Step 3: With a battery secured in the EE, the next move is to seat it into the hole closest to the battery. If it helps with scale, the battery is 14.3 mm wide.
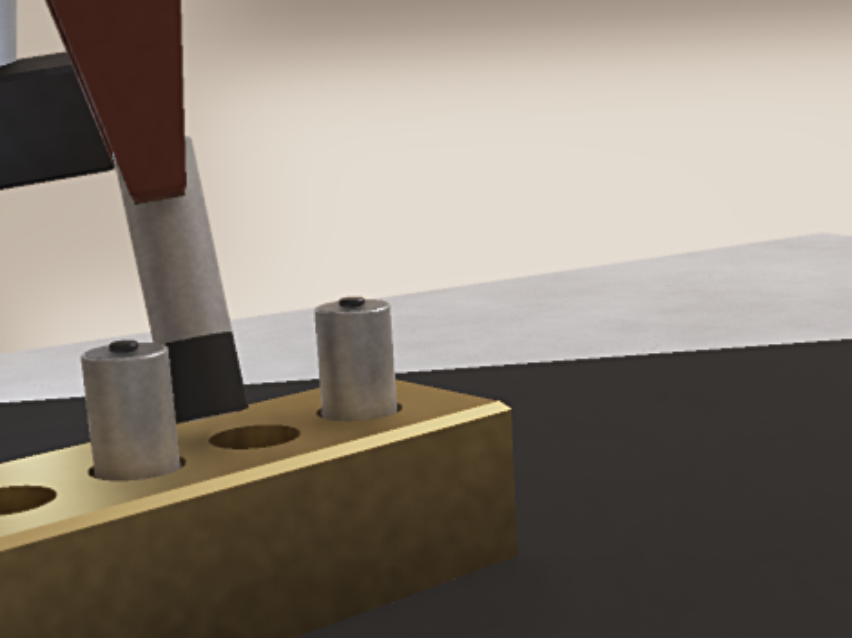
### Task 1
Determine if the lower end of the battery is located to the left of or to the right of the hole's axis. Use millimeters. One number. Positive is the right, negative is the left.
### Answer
-8

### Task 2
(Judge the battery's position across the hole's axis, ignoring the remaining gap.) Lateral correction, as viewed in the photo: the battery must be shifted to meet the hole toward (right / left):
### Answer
Right

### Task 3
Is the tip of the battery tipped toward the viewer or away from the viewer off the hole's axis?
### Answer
Toward

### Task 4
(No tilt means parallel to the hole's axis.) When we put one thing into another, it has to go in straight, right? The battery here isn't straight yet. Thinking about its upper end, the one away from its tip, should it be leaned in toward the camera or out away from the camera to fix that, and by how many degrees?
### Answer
In toward the camera, 14 degrees.

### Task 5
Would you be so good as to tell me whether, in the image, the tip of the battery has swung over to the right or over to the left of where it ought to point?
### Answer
It has swung 7° over to the right.

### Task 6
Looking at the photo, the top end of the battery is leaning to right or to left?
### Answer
left

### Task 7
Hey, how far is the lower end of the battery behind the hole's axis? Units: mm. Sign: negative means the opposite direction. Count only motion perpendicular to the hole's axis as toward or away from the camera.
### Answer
+3

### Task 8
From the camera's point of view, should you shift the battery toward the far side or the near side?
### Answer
The near side

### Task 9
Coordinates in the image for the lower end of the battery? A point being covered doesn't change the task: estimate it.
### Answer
(210, 417)

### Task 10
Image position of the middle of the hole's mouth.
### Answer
(254, 436)

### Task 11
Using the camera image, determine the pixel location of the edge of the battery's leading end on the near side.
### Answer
(208, 417)

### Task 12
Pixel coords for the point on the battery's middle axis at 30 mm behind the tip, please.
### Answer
(175, 253)

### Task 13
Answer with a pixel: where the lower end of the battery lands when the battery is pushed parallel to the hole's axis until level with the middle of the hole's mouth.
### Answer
(212, 437)

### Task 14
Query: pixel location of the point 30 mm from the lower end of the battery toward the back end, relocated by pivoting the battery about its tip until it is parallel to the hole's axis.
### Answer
(193, 251)

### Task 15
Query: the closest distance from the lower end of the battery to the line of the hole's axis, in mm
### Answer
8 mm
